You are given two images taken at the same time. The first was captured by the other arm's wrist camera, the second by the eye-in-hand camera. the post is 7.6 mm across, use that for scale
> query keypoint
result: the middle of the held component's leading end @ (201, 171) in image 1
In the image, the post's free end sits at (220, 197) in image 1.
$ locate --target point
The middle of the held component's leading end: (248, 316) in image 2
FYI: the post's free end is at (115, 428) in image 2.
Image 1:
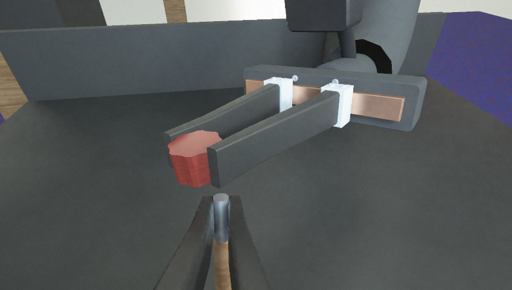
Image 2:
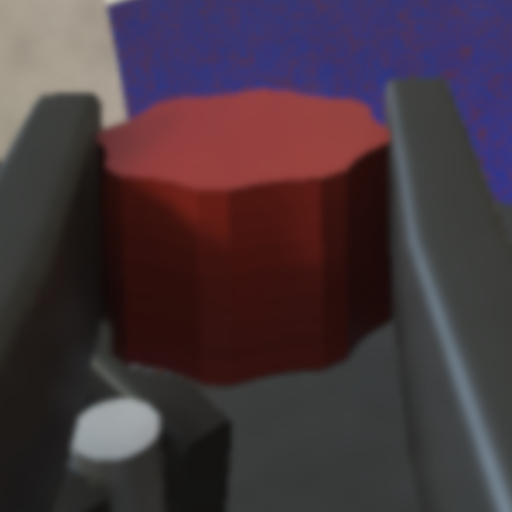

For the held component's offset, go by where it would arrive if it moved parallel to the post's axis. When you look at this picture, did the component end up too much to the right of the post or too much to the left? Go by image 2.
right

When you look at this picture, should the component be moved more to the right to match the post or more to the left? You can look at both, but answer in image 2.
left

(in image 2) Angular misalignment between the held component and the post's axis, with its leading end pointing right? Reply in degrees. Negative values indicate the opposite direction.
-1.4

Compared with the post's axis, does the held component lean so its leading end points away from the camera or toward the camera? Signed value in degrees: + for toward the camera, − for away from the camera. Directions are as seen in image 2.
11.1

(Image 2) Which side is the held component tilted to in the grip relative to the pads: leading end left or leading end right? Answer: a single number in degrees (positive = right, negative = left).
-0.3
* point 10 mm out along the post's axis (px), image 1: (220, 178)
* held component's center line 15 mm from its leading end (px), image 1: (195, 145)
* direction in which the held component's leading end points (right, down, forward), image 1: [0.10, 0.87, 0.49]
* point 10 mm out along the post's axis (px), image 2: (108, 333)
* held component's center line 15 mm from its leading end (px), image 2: (245, 150)
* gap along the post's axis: 10.4 mm
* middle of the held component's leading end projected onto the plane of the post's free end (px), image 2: (252, 414)
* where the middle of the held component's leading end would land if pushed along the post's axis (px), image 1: (202, 190)
